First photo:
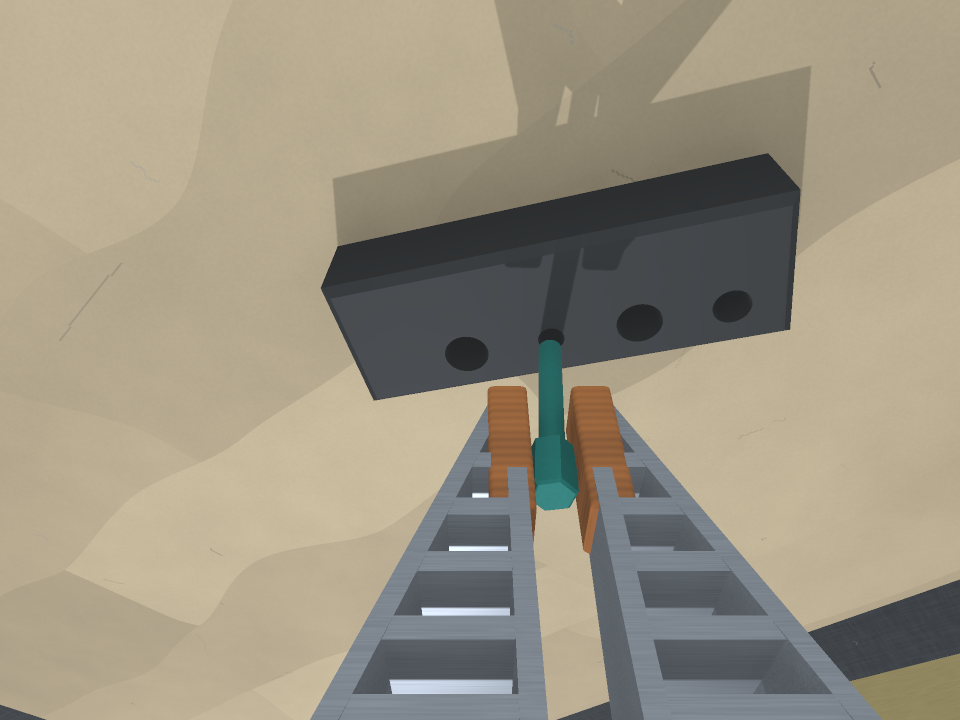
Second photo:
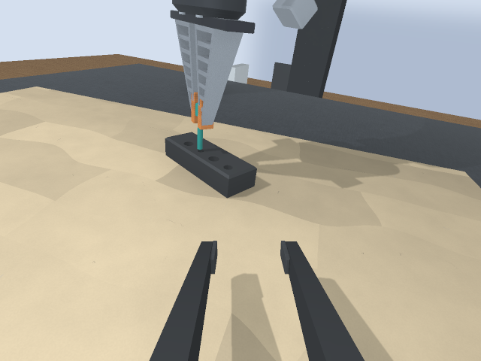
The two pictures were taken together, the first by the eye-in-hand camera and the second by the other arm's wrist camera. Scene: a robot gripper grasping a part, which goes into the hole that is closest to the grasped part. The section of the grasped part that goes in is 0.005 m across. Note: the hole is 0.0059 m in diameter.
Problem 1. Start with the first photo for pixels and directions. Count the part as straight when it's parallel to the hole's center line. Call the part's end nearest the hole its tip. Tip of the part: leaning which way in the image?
Right
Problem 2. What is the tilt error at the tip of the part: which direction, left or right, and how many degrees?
Right, 3°
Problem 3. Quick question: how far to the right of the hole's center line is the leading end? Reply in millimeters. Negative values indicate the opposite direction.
-0.5
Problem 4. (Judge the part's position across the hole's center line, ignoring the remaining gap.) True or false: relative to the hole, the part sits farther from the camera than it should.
True
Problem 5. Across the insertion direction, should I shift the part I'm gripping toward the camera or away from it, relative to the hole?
I should shift it toward the camera.
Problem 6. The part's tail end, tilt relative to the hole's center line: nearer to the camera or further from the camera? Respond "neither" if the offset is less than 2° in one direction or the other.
neither
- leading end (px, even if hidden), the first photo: (549, 347)
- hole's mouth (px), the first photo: (551, 339)
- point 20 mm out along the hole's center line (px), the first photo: (557, 399)
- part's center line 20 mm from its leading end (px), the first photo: (551, 407)
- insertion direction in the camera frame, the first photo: [0.02, -0.63, 0.78]
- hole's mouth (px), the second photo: (200, 150)
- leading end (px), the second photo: (199, 149)
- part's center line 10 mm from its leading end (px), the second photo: (200, 139)
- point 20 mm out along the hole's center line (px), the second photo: (201, 130)
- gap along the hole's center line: 1.8 mm
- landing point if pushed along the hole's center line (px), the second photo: (199, 150)
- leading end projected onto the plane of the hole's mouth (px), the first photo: (549, 342)
